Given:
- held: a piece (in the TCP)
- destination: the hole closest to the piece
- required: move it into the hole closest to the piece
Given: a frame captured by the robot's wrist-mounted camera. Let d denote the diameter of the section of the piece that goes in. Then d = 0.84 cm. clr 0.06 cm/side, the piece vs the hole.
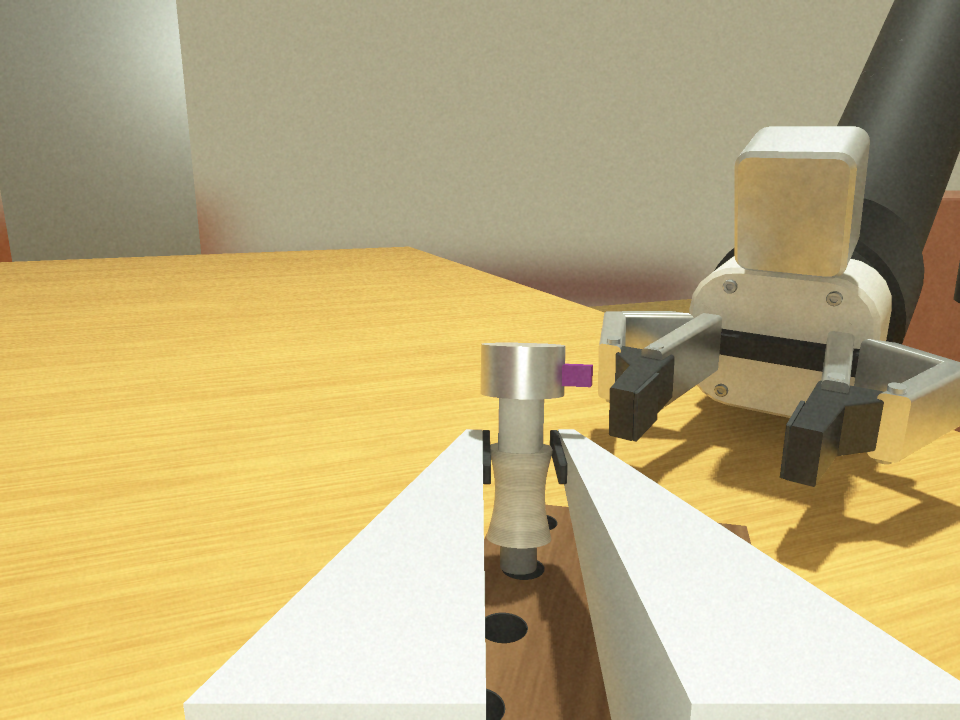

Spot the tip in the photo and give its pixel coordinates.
(518, 568)

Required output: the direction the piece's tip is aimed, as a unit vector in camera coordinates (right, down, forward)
[-0.02, 1.00, 0.07]

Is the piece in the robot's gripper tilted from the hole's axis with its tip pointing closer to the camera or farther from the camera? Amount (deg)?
Closer, 11 degrees

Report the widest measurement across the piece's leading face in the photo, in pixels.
35 px

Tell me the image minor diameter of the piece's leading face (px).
13 px

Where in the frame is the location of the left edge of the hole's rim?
(502, 567)

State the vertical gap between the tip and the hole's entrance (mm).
1.4 mm

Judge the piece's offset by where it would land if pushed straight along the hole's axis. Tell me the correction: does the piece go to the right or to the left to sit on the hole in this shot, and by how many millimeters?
To the right, 1.1 millimeters

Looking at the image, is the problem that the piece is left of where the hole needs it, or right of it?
It's left of it.

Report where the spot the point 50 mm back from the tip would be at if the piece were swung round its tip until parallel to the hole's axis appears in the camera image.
(521, 355)

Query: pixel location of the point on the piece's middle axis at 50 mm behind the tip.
(523, 349)

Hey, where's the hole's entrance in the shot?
(523, 568)

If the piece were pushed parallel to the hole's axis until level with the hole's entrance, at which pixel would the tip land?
(518, 573)

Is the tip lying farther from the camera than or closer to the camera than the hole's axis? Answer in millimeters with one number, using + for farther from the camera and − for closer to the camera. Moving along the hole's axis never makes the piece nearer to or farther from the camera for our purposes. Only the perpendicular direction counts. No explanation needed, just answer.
-2.4

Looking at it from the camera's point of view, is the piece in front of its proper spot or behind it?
front
